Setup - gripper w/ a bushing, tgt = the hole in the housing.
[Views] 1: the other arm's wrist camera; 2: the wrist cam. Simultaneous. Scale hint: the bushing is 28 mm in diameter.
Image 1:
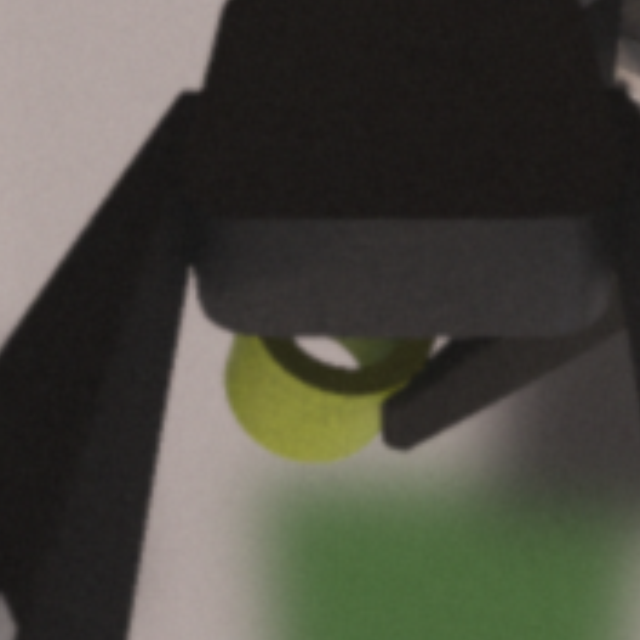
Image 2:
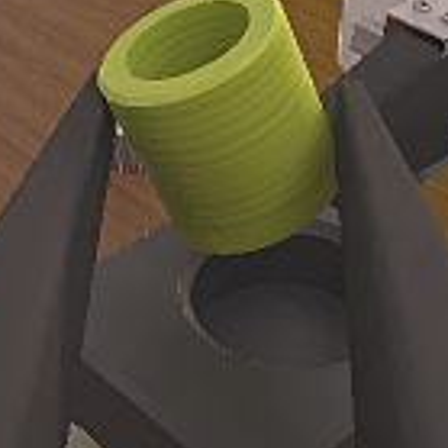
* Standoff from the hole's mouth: 15 mm
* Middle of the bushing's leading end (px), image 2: x=256, y=188
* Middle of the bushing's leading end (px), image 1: x=345, y=306
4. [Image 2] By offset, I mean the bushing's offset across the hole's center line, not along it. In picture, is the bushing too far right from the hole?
No
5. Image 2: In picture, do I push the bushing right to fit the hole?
Yes
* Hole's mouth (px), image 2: x=290, y=286
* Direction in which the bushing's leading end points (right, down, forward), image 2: [0.38, 0.79, 0.48]
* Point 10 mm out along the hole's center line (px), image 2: x=295, y=238
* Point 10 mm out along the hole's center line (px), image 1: x=407, y=282
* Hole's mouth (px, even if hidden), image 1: x=407, y=228
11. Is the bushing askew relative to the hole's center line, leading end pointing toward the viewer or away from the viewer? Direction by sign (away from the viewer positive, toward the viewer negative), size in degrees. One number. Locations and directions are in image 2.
3
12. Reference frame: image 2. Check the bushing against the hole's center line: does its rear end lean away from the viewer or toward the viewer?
Toward
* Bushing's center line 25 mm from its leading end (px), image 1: x=312, y=376
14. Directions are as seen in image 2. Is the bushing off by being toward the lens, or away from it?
Away from the lens, 6 mm.
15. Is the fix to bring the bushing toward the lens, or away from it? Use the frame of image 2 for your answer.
Toward the lens, 6 mm.
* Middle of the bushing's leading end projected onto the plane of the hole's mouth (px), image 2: x=252, y=259
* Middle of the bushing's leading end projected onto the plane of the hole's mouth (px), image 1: x=342, y=229
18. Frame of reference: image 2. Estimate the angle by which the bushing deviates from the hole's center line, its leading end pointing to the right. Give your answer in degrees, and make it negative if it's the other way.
22
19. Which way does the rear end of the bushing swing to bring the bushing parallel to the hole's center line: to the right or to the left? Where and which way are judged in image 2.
Right
